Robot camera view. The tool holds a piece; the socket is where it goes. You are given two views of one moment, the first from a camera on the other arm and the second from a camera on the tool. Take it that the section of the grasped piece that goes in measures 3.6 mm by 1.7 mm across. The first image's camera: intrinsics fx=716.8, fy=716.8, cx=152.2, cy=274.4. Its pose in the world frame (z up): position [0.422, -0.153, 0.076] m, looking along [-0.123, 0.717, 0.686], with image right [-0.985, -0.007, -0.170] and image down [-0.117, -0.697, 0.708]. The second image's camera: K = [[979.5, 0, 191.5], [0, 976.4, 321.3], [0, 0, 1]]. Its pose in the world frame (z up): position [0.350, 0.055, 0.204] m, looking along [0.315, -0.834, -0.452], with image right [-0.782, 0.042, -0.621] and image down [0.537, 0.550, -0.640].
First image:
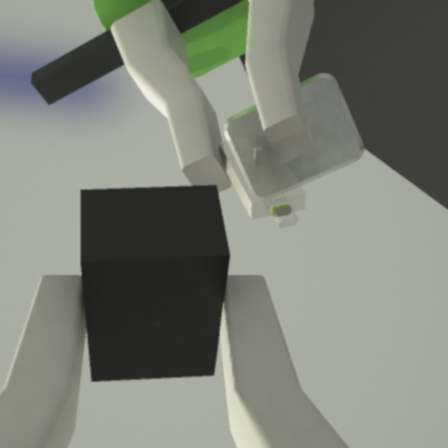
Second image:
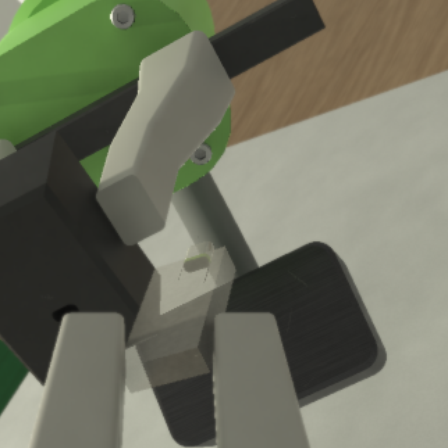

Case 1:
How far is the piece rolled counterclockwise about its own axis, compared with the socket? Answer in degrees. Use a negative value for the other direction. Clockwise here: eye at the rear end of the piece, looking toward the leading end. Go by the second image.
-4.5
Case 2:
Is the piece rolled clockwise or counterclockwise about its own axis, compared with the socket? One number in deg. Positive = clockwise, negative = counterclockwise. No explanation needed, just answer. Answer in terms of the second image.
4.5
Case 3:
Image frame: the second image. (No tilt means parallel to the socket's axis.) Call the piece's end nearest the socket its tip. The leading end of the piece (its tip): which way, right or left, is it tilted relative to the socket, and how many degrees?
Right, 10.7°
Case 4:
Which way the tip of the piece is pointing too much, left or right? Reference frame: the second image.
It points too much to the right.
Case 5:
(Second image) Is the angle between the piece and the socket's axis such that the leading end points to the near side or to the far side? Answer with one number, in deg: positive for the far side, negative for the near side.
3.6
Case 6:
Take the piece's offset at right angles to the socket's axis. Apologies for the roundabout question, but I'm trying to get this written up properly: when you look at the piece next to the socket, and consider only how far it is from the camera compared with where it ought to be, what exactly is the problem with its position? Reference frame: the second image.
It's too close to the camera
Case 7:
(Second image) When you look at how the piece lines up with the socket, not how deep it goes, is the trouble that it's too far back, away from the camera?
No
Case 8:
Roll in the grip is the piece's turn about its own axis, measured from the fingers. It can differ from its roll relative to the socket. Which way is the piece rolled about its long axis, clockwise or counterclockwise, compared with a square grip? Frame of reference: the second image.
Counterclockwise
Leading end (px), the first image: (288, 223)
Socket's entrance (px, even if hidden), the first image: (154, 232)
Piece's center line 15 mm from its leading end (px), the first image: (261, 178)
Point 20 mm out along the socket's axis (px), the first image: (146, 156)
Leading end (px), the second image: (201, 248)
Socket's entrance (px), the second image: (65, 313)
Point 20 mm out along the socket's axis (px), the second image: (52, 408)
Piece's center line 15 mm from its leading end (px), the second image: (182, 309)
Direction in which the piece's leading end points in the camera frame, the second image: [0.16, -0.55, 0.82]
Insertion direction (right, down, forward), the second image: [-0.02, -0.62, 0.78]
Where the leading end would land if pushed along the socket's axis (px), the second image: (200, 235)
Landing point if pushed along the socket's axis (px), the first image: (292, 236)
